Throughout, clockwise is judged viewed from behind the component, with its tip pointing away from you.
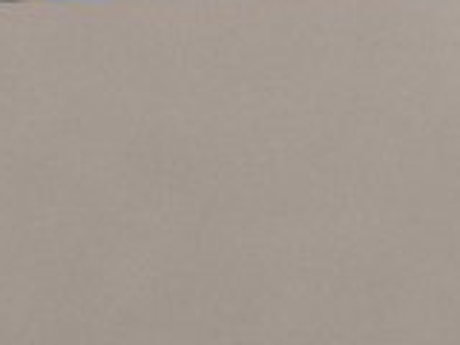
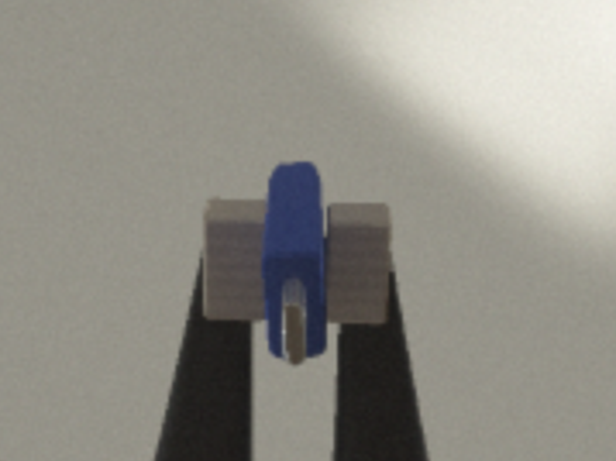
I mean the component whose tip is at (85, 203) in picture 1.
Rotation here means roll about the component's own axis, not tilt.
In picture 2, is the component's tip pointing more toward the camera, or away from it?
toward
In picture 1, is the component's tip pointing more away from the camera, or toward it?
away
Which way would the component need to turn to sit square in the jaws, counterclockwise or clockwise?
counterclockwise
